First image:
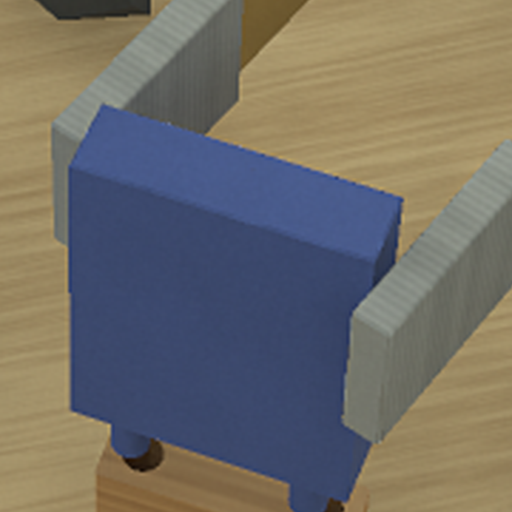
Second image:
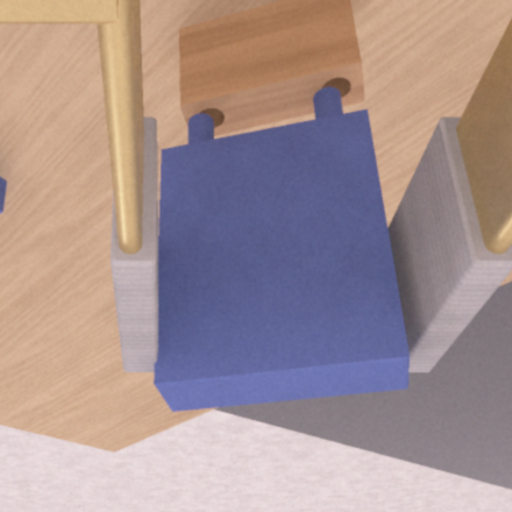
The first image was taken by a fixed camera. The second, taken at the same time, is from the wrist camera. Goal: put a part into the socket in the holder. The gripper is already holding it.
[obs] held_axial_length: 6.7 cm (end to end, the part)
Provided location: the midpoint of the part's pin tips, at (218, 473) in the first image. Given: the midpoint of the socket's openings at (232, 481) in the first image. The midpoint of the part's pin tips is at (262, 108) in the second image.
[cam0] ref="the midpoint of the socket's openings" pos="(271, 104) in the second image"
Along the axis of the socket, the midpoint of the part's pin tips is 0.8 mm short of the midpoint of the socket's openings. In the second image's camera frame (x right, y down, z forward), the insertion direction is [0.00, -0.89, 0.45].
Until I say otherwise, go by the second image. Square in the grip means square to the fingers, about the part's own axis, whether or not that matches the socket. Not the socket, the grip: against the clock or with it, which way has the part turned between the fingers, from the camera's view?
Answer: against

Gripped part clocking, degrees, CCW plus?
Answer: +16°

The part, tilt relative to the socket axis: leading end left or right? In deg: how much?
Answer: Right, 1 degree

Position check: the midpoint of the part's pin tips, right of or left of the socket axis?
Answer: Left

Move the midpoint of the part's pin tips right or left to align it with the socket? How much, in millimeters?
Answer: Right, 2 mm

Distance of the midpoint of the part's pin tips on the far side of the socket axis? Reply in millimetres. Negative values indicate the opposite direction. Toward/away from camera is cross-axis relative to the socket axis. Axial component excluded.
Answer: 0

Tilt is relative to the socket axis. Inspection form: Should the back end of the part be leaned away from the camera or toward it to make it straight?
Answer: The back end should be leaned 3° away from the camera.

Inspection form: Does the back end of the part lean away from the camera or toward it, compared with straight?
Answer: The back end leans 3° toward the camera.
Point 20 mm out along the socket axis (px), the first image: (236, 407)
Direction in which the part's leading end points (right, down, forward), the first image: [-0.03, 0.64, 0.77]
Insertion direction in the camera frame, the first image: [-0.02, 0.60, 0.80]
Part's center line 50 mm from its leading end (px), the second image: (275, 303)
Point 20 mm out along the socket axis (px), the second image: (278, 176)
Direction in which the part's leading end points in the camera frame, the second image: [0.02, -0.87, 0.49]
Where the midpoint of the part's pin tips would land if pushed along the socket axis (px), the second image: (262, 106)
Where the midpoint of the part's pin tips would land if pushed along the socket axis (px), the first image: (218, 476)

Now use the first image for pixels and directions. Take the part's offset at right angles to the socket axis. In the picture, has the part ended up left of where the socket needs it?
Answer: Yes

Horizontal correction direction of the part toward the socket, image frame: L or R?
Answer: R
